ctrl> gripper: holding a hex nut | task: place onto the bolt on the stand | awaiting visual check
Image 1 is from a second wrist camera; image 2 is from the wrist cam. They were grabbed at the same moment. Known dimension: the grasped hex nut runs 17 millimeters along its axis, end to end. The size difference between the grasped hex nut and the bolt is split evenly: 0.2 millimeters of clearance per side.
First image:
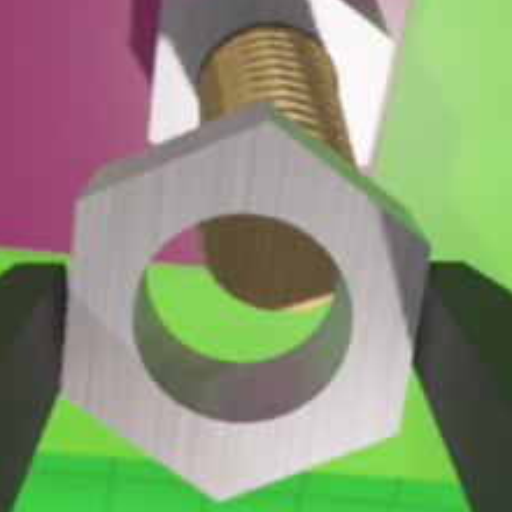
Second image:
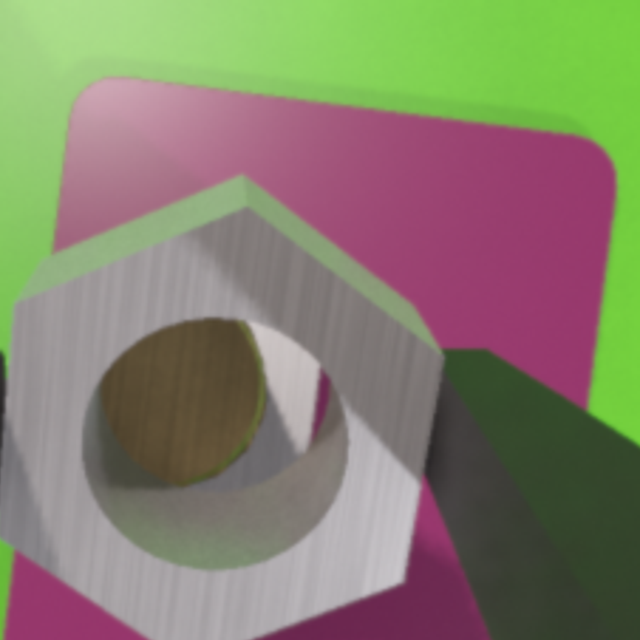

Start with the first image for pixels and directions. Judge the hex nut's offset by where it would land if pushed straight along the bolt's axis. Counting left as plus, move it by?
-5.1 mm
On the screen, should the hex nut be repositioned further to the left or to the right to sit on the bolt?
It should be repositioned further to the right.
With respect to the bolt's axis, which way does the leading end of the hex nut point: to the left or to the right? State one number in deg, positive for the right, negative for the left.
0
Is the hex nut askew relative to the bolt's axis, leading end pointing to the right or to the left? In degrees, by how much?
0°
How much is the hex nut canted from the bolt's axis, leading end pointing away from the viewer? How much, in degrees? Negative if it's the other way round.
18
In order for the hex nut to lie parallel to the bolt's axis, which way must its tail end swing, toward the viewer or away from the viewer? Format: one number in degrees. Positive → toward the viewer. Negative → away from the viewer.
-18
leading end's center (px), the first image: [242, 272]
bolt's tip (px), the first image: [286, 244]
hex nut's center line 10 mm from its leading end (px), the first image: [242, 299]
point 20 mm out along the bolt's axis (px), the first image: [300, 353]
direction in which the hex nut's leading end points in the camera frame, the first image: [-0.01, -0.31, 0.95]
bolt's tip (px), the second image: [161, 385]
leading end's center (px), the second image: [215, 384]
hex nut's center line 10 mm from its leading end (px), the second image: [215, 419]
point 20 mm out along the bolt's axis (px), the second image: [143, 380]
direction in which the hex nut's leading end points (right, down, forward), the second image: [-0.01, -0.31, 0.95]
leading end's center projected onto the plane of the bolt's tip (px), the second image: [217, 385]
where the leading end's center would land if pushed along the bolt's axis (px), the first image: [240, 244]
